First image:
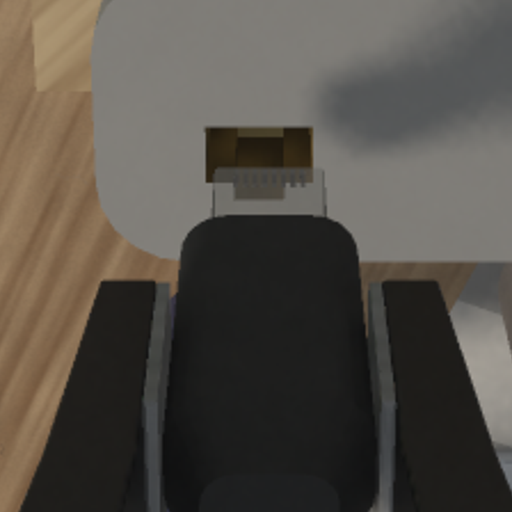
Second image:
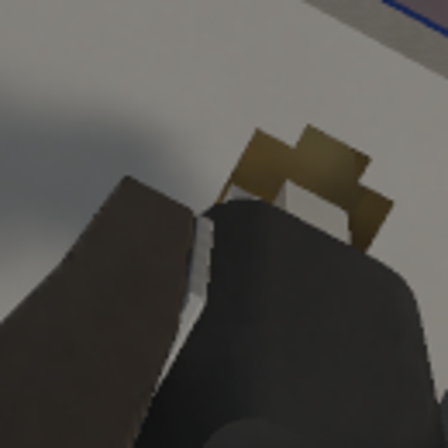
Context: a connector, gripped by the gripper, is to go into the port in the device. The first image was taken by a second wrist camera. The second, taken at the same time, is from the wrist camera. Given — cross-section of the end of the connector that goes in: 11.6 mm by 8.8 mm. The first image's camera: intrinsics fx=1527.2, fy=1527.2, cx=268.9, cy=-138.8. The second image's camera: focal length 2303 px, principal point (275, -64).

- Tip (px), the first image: (269, 194)
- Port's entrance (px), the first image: (259, 155)
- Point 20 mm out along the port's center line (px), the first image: (258, 252)
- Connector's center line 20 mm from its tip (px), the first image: (269, 305)
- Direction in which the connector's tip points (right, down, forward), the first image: [0.00, -0.32, 0.95]
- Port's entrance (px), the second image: (303, 205)
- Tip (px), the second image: (280, 259)
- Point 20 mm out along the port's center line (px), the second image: (306, 279)
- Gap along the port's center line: 12 mm
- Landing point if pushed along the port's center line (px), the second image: (280, 217)
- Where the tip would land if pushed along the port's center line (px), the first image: (269, 141)
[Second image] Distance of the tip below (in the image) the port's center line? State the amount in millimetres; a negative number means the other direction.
+1
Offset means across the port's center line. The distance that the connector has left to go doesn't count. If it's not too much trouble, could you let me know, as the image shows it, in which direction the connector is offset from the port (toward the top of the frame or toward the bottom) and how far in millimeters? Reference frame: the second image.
Toward the bottom of the frame, 1 mm
